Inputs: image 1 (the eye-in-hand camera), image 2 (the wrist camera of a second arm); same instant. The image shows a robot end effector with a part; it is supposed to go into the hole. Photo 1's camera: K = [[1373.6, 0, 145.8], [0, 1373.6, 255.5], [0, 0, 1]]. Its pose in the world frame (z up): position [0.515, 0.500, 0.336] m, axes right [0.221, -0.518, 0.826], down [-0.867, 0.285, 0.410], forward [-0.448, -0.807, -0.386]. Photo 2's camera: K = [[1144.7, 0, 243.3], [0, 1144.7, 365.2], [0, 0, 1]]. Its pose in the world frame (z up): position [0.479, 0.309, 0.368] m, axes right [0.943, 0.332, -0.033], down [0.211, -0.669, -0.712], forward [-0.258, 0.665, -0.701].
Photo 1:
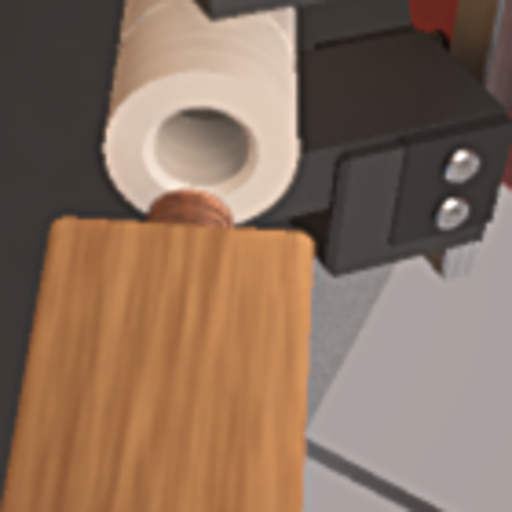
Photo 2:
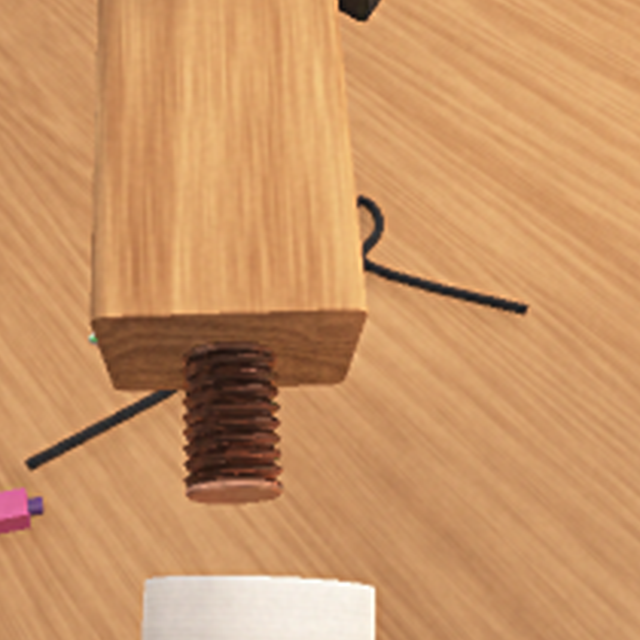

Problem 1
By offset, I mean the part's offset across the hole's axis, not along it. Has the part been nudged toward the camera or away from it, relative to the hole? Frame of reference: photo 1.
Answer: Away from it

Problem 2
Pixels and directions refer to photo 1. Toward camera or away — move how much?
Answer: 2.8 mm toward the camera.

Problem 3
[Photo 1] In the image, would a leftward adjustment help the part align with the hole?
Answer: No

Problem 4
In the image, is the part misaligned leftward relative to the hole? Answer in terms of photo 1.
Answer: Yes

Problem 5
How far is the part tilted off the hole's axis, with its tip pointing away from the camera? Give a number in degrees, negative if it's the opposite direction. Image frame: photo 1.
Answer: -4
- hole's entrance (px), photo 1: (200, 153)
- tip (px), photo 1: (189, 219)
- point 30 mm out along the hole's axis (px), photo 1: (189, 336)
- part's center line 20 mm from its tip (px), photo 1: (175, 355)
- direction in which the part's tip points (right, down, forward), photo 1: [0.09, -0.70, 0.71]
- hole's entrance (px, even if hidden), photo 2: (259, 585)
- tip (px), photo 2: (234, 496)
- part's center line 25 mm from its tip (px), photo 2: (225, 258)
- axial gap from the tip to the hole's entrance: 0.0086 m
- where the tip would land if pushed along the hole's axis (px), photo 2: (230, 585)
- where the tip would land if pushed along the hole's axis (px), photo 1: (192, 172)

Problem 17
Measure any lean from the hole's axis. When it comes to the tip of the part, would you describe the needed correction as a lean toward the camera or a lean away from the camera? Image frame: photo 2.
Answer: Away

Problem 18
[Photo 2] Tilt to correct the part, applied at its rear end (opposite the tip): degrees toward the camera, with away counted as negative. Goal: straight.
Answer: 2°

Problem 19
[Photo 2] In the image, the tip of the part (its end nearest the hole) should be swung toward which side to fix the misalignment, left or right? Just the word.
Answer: left

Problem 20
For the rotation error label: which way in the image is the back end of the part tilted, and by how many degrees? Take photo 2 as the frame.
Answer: Left, 4°

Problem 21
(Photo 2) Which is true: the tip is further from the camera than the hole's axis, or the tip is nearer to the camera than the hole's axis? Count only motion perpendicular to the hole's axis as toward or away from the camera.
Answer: further
